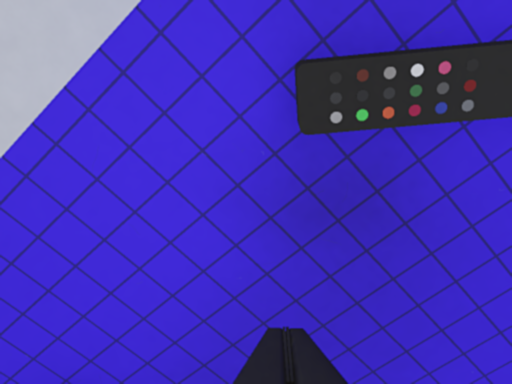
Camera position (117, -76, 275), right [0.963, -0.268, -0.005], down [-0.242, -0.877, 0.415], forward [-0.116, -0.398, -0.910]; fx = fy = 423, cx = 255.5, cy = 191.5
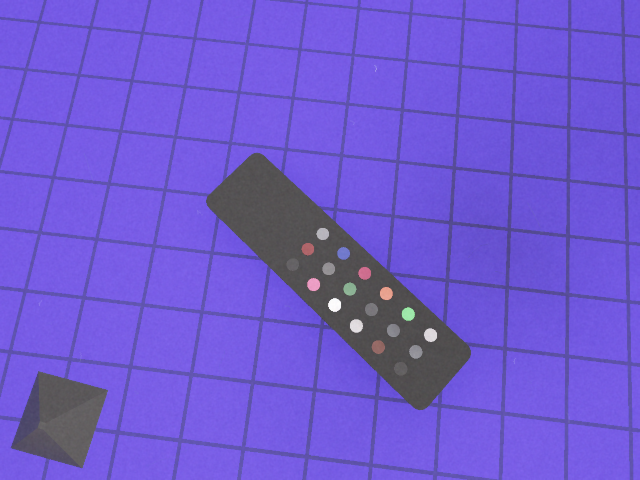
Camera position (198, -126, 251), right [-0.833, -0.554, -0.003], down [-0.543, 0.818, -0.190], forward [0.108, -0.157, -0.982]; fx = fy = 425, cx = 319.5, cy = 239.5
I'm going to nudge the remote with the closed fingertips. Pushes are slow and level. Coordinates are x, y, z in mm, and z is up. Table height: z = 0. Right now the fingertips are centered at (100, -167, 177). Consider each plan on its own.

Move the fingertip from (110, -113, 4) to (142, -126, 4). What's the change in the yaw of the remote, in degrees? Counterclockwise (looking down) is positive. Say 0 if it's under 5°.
0

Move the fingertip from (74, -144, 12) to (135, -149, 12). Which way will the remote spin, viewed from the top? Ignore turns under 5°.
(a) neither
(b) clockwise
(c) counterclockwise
a

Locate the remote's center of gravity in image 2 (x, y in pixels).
(333, 275)

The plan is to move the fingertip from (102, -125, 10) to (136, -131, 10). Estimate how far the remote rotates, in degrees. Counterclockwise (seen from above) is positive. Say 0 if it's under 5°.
0

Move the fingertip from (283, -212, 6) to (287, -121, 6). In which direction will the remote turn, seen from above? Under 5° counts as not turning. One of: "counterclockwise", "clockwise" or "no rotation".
counterclockwise

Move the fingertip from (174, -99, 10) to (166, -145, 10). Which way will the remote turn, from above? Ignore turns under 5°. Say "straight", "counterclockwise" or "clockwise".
counterclockwise

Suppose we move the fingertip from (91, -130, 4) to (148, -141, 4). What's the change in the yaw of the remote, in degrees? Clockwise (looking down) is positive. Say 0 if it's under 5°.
0

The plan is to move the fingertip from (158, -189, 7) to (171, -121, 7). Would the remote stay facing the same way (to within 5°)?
No.

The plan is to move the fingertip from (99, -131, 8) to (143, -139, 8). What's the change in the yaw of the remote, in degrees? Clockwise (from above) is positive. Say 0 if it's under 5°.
0
